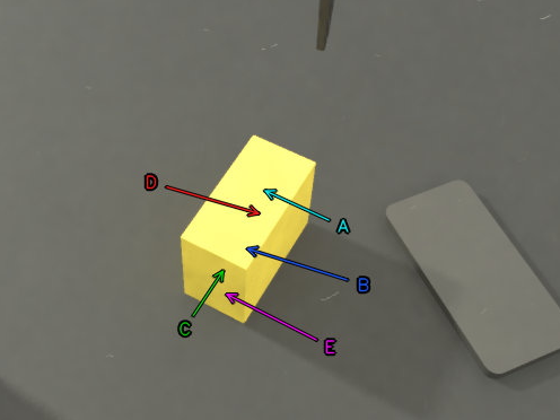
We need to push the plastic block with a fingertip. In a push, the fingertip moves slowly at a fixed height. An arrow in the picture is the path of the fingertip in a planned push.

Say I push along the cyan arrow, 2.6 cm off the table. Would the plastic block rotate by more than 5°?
Yes
